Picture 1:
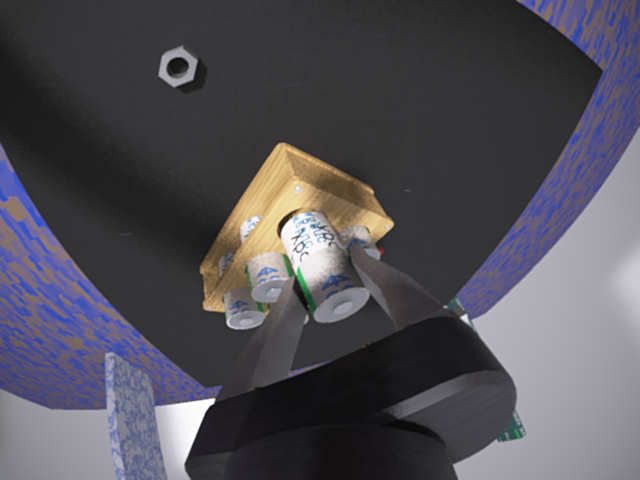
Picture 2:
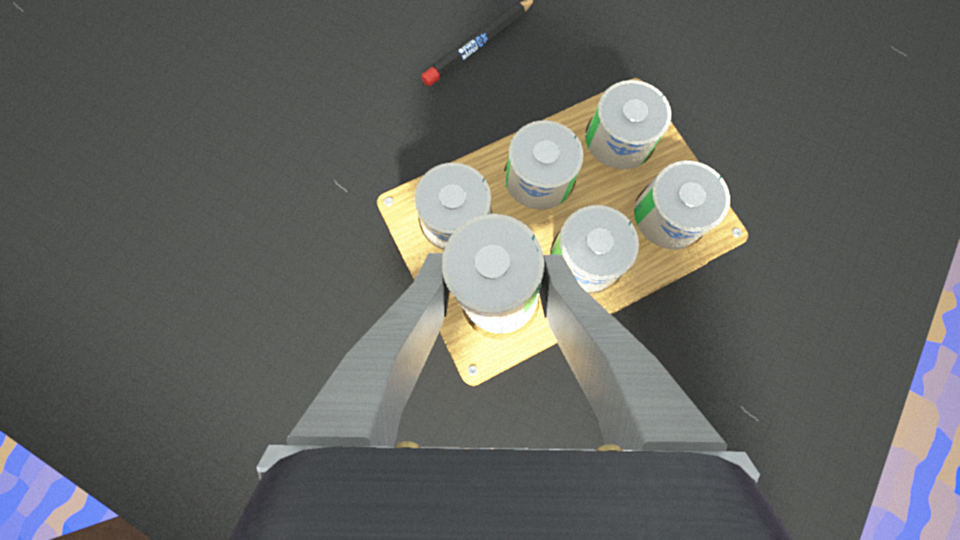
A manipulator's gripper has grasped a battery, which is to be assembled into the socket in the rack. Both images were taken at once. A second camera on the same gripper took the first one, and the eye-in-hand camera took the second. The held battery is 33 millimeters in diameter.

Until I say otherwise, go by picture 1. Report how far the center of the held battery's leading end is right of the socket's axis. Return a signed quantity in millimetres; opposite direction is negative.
0.5
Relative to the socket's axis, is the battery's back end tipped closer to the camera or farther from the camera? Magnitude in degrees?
2° closer
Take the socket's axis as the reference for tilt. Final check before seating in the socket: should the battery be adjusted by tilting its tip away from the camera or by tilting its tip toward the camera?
It should be adjusted by tilting its tip 2° toward the camera.
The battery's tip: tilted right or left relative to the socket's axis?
Left
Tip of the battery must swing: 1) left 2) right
2
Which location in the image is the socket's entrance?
(302, 226)
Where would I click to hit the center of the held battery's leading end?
(304, 230)
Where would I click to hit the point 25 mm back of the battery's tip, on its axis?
(318, 258)
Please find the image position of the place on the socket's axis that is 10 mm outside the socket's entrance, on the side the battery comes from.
(306, 237)
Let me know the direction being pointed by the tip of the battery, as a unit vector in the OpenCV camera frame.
[-0.37, -0.70, 0.61]
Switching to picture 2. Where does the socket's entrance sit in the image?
(500, 300)
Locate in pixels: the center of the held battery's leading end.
(500, 295)
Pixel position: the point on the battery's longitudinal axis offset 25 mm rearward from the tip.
(497, 284)
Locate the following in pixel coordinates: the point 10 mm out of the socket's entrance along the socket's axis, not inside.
(501, 296)
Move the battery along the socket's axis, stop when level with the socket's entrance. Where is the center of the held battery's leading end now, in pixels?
(499, 297)
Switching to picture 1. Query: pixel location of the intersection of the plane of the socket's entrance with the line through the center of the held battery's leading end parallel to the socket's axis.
(303, 227)
